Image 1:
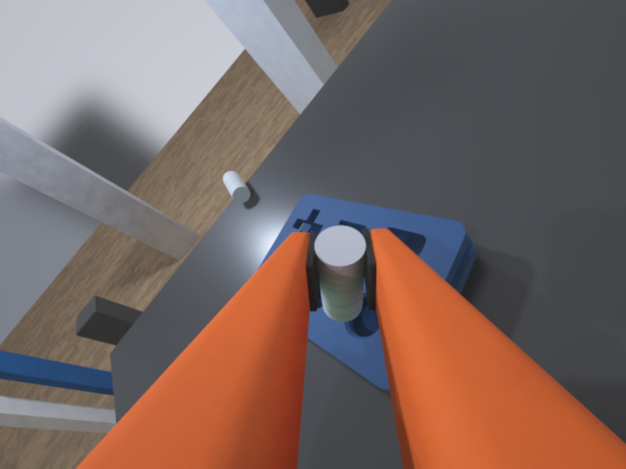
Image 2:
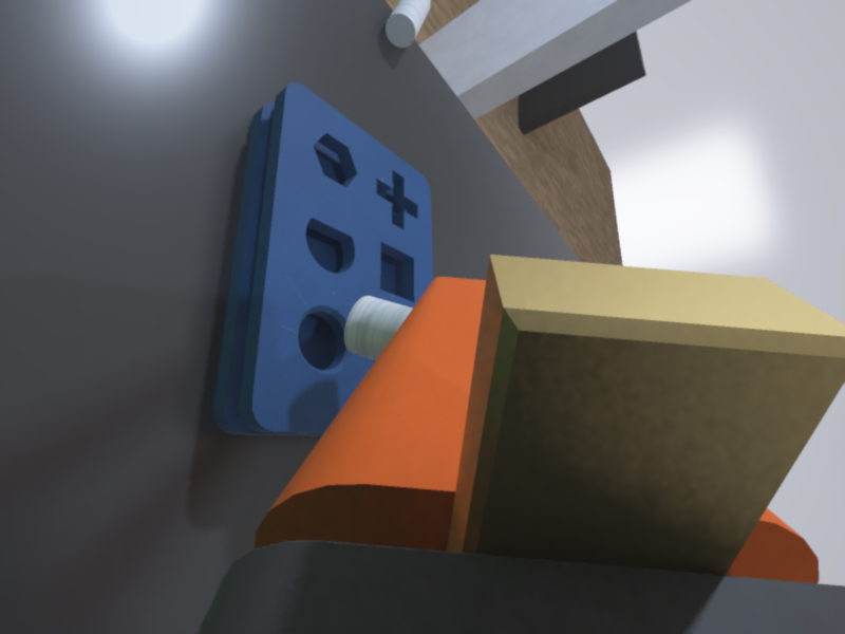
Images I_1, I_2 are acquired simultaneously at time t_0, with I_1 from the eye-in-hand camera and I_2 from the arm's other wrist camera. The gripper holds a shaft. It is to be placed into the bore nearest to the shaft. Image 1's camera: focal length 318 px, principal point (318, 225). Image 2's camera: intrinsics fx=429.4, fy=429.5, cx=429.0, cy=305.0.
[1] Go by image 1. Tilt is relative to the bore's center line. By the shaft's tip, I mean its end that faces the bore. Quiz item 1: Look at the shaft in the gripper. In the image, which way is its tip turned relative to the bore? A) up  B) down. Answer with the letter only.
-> B

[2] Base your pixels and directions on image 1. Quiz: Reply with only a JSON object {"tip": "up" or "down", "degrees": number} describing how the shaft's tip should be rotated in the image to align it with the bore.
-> {"tip": "up", "degrees": 22.6}

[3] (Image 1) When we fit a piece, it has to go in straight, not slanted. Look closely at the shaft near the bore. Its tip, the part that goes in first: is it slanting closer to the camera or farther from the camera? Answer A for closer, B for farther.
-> B

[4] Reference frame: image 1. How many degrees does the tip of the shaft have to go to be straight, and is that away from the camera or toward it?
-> 21.4°, toward the camera

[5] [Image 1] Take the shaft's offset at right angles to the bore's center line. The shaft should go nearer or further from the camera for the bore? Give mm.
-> Nearer, 1 mm.
